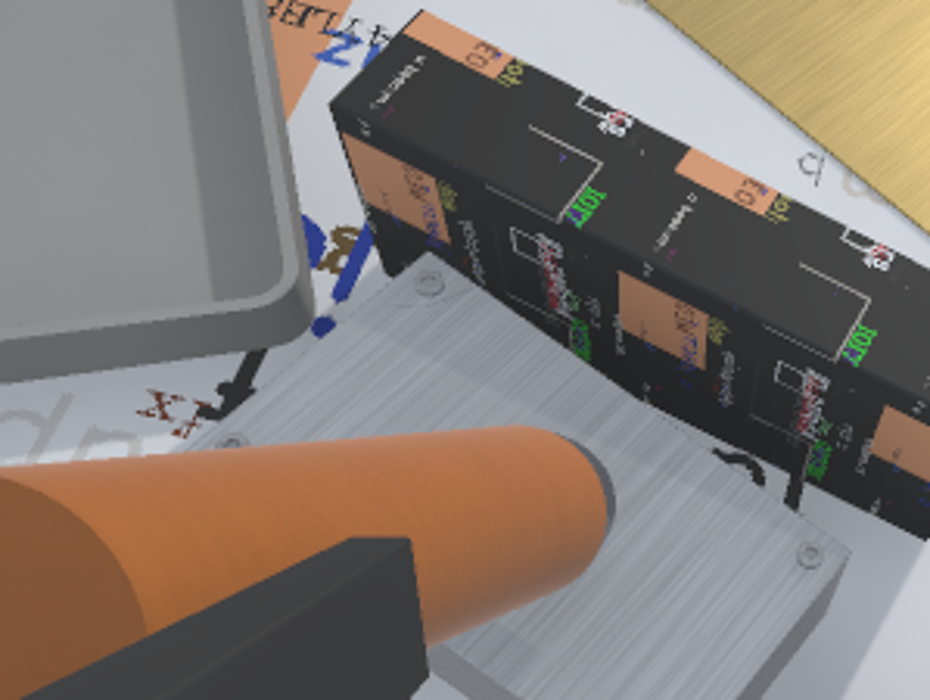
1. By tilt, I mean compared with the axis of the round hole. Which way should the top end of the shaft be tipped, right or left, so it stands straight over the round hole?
It should be tipped right.
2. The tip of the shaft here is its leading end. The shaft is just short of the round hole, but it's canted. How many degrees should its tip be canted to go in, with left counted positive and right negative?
+23°
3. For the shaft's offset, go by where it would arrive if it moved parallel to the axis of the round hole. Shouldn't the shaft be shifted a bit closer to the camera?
No
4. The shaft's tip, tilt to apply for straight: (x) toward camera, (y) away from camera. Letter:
x
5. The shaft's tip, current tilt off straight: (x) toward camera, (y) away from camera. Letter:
y
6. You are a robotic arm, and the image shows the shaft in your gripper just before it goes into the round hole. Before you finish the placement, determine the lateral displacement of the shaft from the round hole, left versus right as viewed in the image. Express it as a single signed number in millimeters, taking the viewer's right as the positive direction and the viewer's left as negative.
-1.4 mm
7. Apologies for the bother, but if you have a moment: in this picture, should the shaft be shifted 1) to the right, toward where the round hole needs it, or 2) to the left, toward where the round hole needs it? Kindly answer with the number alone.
1
